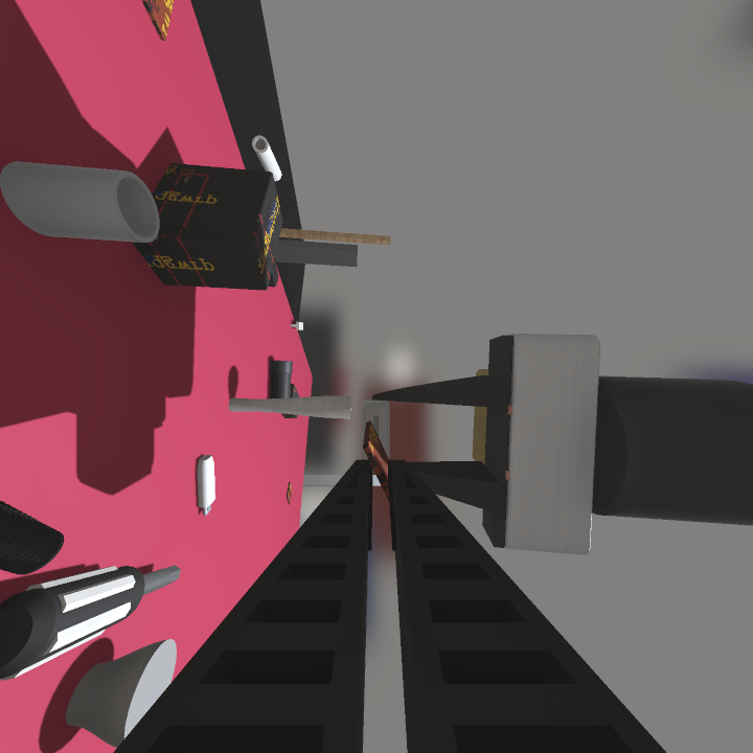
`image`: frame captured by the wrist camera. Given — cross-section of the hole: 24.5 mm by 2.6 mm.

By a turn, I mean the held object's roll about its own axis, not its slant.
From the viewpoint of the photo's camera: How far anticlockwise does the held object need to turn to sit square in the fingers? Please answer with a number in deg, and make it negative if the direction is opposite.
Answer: -25

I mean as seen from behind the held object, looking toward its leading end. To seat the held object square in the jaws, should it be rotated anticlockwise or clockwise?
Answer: Clockwise

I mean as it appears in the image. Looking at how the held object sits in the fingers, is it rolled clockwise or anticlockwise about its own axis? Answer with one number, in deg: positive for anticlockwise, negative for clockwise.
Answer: 25

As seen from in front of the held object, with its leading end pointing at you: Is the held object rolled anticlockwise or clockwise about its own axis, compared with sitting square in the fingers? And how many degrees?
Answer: 25 deg clockwise
